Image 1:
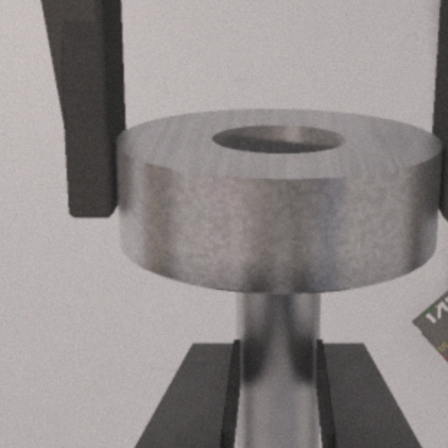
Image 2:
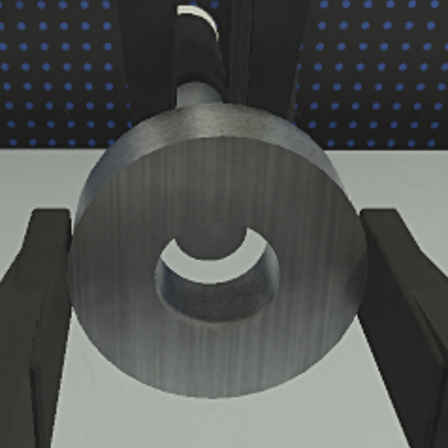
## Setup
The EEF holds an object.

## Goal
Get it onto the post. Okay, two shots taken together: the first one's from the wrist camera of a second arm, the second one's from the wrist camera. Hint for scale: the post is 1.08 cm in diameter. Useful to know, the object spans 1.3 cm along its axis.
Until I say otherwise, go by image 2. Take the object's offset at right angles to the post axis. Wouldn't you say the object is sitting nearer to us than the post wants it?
Yes
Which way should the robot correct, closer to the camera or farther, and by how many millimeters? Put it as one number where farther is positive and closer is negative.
+1 mm
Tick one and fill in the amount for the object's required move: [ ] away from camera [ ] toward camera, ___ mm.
Away from camera, 1 mm
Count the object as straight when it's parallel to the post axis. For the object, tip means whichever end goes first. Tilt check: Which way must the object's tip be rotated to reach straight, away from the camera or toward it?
The tip must be rotated 4.8° toward the camera.
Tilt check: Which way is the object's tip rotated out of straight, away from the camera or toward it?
The tip is rotated 4.8° away from the camera.
